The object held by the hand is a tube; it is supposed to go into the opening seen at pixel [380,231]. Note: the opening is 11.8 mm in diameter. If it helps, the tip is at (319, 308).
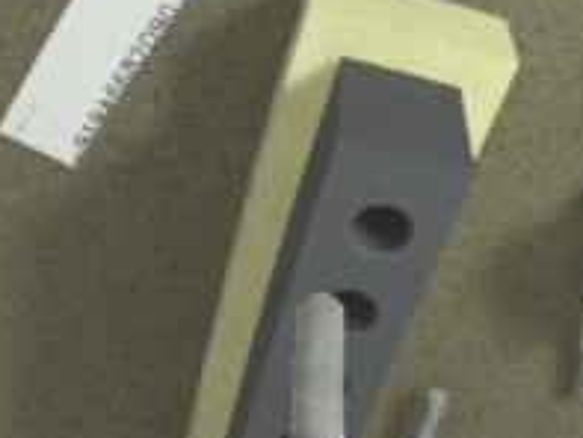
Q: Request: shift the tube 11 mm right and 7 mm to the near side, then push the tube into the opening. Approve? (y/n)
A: Yes. It's already straight, so go ahead.
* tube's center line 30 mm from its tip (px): (317, 422)
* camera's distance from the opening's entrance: 19.5 cm
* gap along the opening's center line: 16 mm
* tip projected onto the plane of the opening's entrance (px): (321, 258)
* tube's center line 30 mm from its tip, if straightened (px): (315, 423)
